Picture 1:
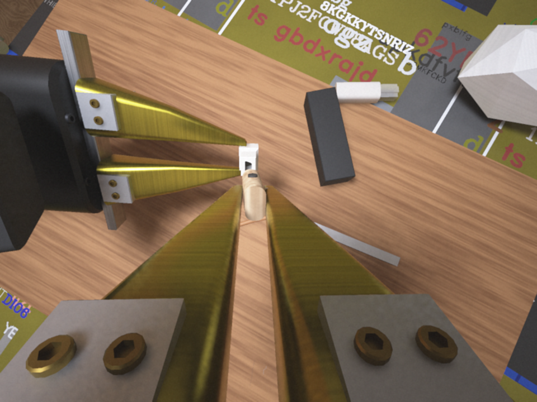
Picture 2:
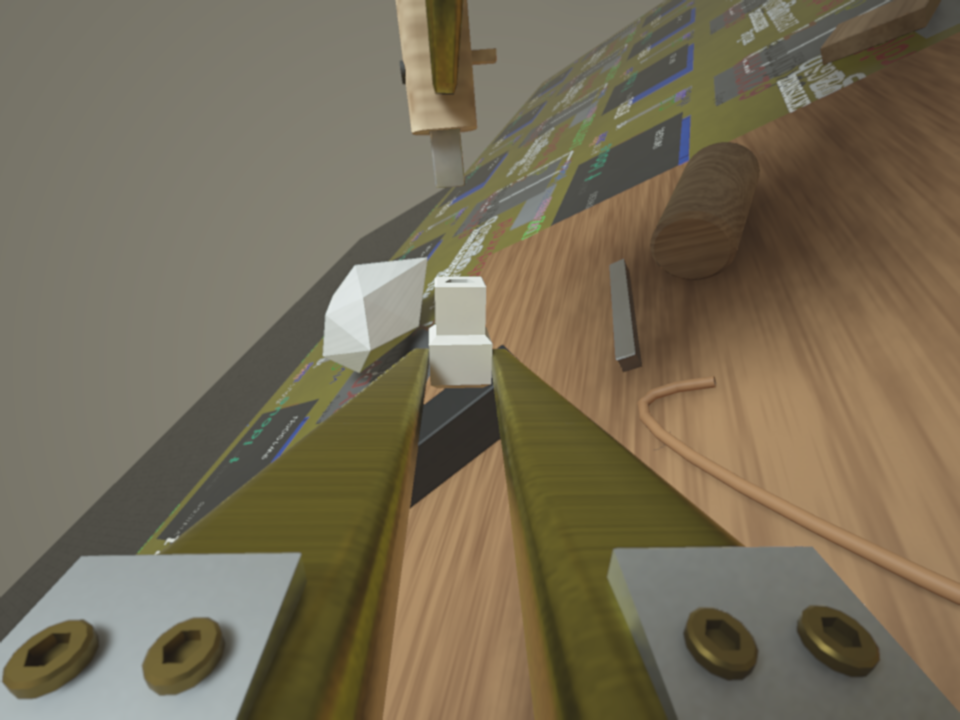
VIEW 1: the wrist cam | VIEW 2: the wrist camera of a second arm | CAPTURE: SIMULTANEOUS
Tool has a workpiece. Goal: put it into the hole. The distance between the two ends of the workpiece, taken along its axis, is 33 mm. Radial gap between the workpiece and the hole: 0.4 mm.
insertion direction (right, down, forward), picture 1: [-0.05, -0.47, 0.88]
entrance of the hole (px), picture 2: (459, 280)
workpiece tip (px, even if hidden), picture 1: (249, 176)
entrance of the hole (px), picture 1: (248, 166)

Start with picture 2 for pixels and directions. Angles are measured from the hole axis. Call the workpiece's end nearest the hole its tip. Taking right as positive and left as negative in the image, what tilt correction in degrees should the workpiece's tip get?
-6°
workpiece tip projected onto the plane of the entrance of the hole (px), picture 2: (451, 279)
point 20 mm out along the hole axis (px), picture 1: (247, 181)
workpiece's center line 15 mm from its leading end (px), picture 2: (441, 102)
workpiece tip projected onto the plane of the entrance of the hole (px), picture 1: (250, 163)
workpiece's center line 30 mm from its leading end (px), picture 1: (254, 201)
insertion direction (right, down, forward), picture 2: [-0.02, 0.92, 0.40]

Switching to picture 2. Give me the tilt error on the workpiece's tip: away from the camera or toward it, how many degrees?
Toward the camera, 4°
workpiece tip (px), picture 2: (450, 187)

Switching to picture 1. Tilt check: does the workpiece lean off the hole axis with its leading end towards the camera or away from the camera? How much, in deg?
away, 6°

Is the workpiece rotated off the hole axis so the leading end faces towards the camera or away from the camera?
away

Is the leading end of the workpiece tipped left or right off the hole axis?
left

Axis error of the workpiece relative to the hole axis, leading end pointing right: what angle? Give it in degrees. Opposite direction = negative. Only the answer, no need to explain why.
-4
